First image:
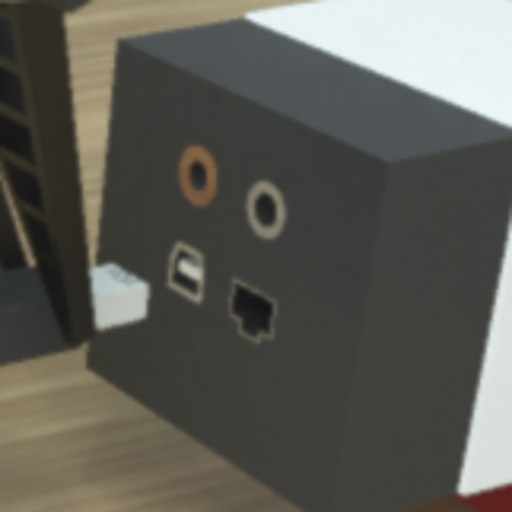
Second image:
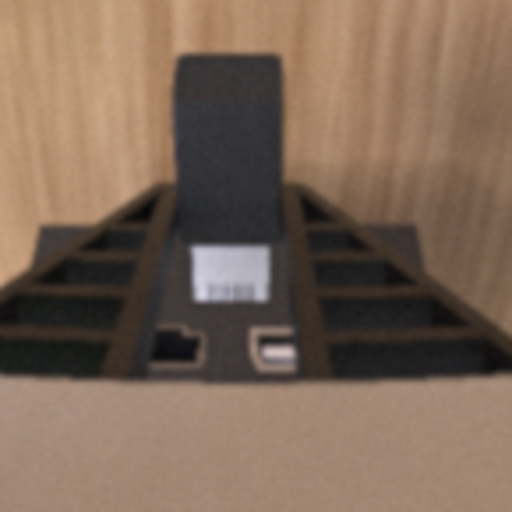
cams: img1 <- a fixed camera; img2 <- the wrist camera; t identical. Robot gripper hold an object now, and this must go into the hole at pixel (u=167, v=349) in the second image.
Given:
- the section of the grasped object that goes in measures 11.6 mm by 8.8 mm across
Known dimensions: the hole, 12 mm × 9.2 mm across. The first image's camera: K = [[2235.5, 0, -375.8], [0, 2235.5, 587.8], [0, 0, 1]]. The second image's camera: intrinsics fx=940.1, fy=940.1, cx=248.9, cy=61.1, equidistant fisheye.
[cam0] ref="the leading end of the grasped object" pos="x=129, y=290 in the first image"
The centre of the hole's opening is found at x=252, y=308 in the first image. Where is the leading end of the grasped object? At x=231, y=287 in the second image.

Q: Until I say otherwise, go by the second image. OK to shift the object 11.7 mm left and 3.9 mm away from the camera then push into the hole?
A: Yes. It's already straight, so go ahead.
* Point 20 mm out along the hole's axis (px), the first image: x=166, y=327
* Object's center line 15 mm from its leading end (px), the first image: x=64, y=304
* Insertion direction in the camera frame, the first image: [0.91, -0.23, 0.35]
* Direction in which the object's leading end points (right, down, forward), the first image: [0.91, -0.23, 0.35]
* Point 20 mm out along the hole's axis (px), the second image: x=160, y=274
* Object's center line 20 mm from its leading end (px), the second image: x=230, y=196
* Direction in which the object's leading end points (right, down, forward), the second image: [0.00, 0.84, 0.54]
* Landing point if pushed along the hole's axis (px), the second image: x=233, y=362
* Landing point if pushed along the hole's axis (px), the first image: x=215, y=271
